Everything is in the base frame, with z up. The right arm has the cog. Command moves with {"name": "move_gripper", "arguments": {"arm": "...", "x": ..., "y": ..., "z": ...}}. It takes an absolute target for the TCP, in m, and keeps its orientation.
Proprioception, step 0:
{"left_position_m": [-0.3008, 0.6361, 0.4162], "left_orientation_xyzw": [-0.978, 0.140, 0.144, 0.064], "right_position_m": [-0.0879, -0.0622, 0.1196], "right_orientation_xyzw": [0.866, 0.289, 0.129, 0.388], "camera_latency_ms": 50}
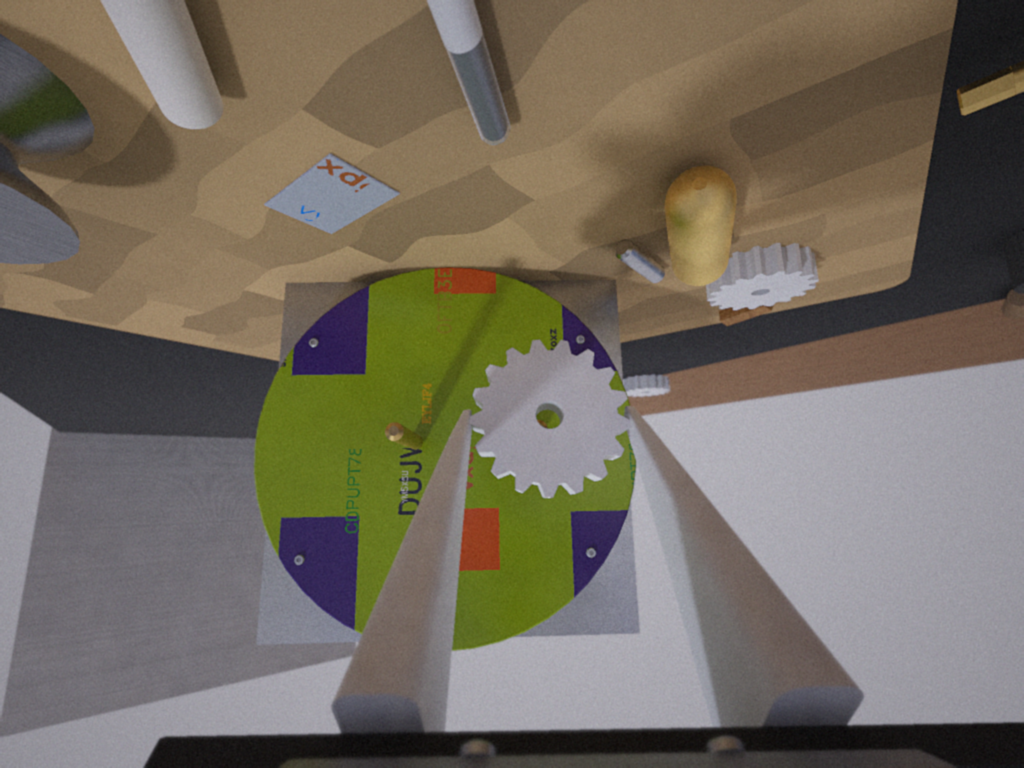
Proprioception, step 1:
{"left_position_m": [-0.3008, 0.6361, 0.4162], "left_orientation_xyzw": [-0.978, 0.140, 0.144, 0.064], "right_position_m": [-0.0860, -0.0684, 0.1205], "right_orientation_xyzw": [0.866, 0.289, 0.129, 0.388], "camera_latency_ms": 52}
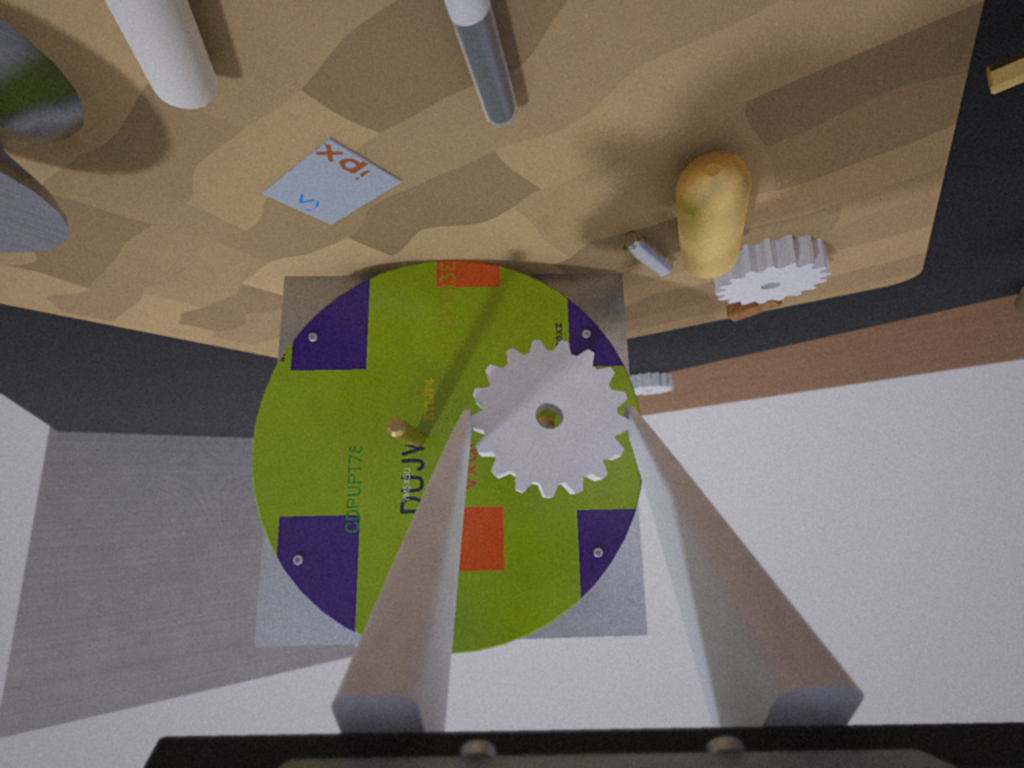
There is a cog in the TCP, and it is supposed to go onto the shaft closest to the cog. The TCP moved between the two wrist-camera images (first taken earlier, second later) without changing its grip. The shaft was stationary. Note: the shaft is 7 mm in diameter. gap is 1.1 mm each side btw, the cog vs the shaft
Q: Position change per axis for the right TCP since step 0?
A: [0.0019, -0.0062, 0.0009]
